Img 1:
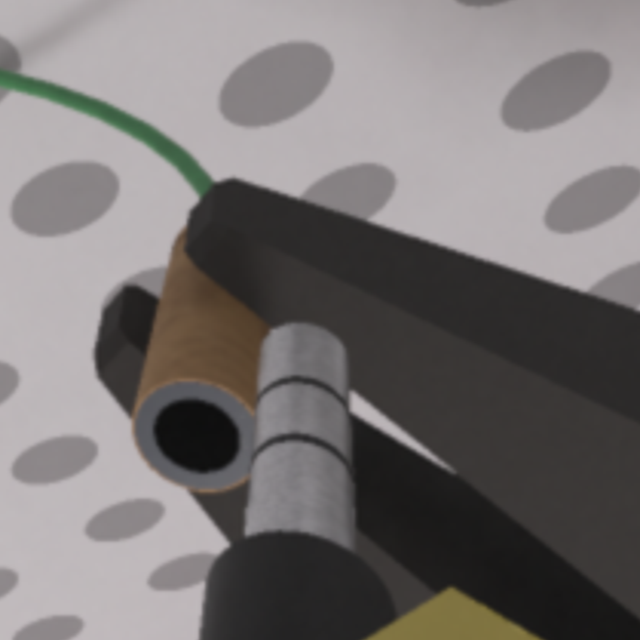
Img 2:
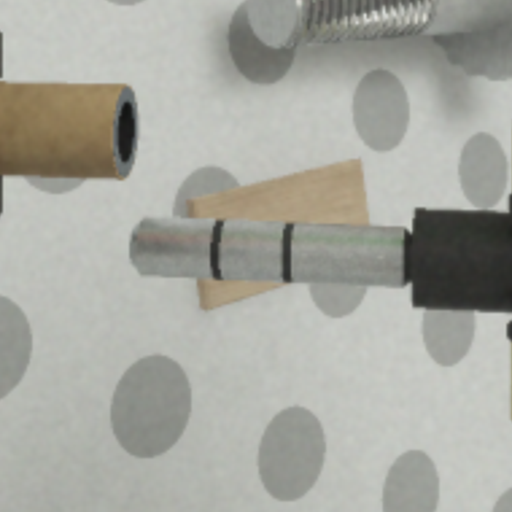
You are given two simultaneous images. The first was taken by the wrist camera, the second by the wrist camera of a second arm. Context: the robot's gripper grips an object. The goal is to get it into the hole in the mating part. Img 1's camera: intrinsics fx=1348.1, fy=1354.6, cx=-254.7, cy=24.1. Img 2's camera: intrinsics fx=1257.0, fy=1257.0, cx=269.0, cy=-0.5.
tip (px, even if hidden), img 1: (303, 354)
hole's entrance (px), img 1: (196, 435)
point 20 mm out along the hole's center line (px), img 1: (173, 592)
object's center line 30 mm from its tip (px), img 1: (298, 608)
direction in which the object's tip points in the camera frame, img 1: [0.38, -0.27, 0.89]
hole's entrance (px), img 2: (125, 131)
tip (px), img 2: (135, 245)
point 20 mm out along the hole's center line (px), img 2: (307, 137)
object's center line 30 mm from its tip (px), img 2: (413, 257)
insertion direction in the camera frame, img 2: [-0.99, -0.01, 0.17]
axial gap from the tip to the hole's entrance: 1 mm
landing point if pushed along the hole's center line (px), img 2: (122, 245)
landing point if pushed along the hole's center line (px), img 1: (304, 345)
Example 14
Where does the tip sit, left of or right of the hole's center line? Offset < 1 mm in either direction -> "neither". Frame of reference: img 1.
right
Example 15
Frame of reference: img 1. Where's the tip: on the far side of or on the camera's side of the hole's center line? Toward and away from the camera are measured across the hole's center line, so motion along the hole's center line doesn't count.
camera's side
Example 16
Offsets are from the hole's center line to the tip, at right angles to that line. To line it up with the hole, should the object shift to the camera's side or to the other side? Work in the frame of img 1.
the other side
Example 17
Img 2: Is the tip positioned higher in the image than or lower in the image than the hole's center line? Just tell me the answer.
lower
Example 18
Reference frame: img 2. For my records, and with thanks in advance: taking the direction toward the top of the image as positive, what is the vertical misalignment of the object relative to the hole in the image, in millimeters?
-12 mm
